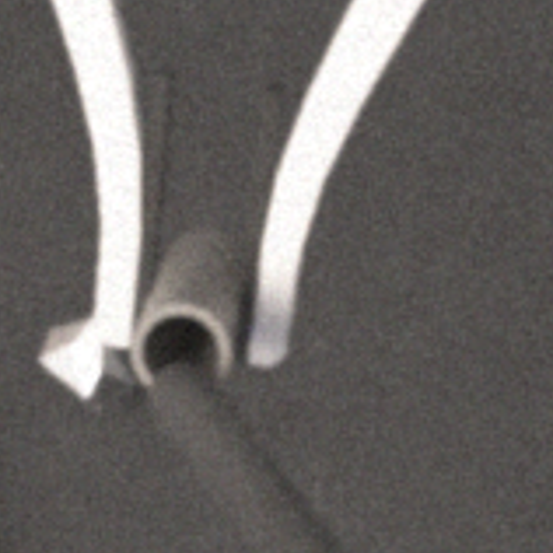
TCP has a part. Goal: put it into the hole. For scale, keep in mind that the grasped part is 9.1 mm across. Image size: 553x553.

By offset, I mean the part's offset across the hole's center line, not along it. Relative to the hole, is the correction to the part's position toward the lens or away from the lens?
Toward the lens
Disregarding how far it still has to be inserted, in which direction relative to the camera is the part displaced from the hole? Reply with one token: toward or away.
away
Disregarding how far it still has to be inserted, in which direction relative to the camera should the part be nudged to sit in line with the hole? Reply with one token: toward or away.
toward
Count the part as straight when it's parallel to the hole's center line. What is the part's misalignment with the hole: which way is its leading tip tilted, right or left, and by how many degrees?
Left, 21.8 degrees
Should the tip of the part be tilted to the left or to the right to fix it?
The tip should be tilted to the right.
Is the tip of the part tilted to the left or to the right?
The tip is tilted to the left.
